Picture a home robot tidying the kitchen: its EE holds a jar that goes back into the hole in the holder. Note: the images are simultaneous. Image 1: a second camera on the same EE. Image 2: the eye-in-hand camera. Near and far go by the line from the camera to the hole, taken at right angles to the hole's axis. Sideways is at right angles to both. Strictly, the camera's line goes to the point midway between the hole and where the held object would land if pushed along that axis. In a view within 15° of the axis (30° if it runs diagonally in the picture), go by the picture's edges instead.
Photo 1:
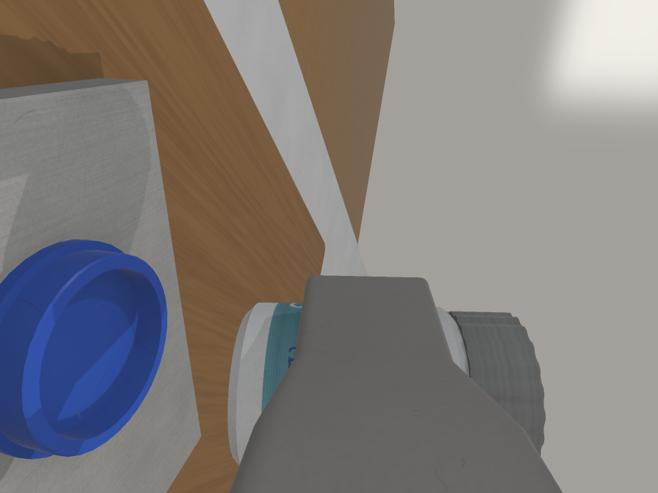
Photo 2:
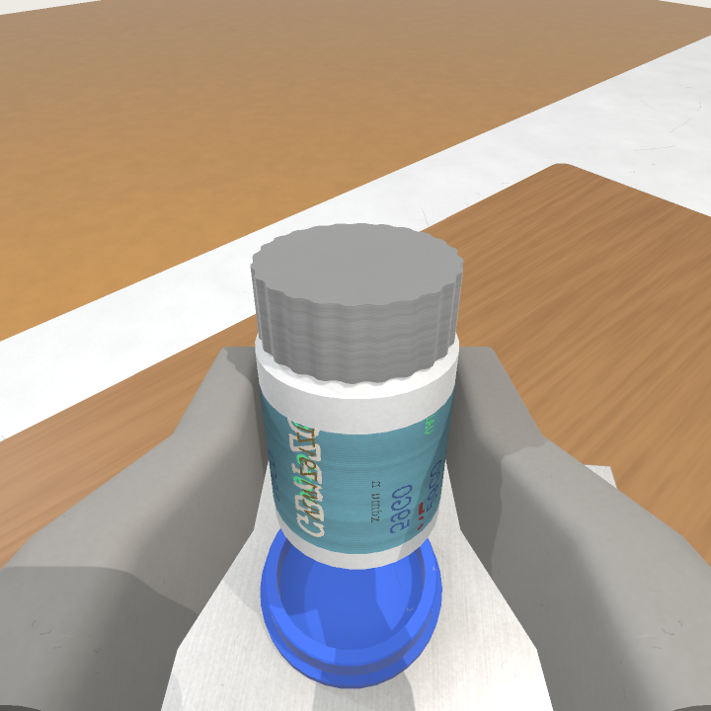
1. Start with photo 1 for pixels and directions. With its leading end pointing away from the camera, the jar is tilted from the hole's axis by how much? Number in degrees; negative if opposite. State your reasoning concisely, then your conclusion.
If it were straight, the jar would be seen about 71° from end-on
It's seen about 78° from end-on
Its back end leans 78 - 71 = 7° away from the camera, so its leading end points towards the camera
So: -7
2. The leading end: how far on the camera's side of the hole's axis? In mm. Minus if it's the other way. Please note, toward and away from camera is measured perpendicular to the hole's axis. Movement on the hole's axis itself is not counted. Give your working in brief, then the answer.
Photo 1: leading end at [246, 382], hole at [111, 350]
Photo 2: leading end at [357, 502], hole at [350, 567]
Let g be the gap along the axis, d the offset away from photo 1's camera, and s the offset downward in photo 1
s ≈ 1.1 mm
In photo 1 it looks 26.7 mm out along the axis: 0.81 g + 0.58 d = 26.7
In photo 2 it looks 1.7 mm across the axis (right is positive): 0.79 d + 0.61 s = 1.7
Solving: g = 32.0 mm, d = 1.3 mm
So: -1.3
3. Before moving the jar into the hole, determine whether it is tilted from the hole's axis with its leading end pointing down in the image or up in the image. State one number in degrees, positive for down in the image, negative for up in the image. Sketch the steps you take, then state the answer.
Leading end at [246, 382]
50 mm back along its center line: [488, 390]
If it were straight, that would be at [498, 433]
The difference has a component of 41.8 px up in the image
At about 5.39 px/mm, that's 41.8 / 5.39 = 7.8 mm
Its back end leans asin(7.8 / 50) = 9° that way, so its leading end points down in the image
So: +9
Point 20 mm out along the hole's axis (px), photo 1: [193, 366]
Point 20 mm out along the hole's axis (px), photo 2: [349, 529]
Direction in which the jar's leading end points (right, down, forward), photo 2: [0.00, 0.84, 0.54]
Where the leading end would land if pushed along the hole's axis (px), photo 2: [357, 567]
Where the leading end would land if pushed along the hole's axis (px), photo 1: [113, 356]
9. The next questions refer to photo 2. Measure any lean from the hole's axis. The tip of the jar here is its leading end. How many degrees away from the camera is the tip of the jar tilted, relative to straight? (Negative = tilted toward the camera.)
-12°
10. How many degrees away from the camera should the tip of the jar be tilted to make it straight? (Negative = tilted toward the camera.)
12°
